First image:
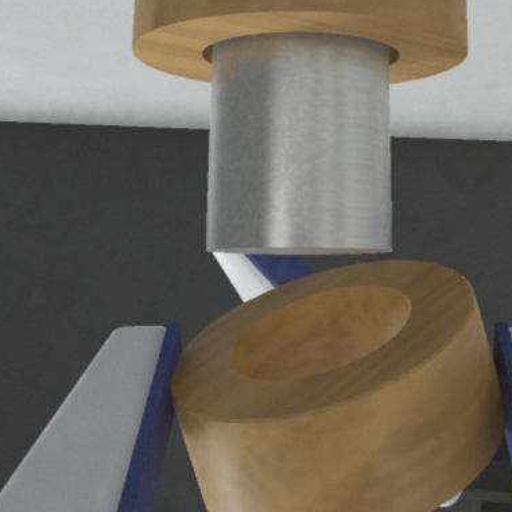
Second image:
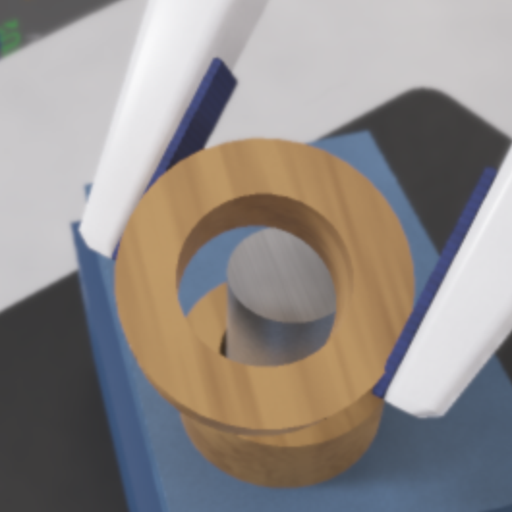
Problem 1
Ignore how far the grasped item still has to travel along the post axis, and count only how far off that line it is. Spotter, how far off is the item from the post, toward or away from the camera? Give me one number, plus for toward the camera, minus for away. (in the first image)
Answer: -15 mm

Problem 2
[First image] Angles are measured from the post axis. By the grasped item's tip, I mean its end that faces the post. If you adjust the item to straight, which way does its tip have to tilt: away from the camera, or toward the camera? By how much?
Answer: Away from the camera, 22 degrees

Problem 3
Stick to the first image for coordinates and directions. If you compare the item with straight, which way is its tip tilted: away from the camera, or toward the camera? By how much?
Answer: Toward the camera, 22 degrees

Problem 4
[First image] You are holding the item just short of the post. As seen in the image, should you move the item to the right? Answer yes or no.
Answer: No

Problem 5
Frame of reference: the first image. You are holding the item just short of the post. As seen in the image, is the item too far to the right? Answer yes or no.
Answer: Yes

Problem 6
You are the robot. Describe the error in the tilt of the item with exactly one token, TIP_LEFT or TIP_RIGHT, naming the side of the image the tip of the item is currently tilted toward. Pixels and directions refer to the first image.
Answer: TIP_LEFT
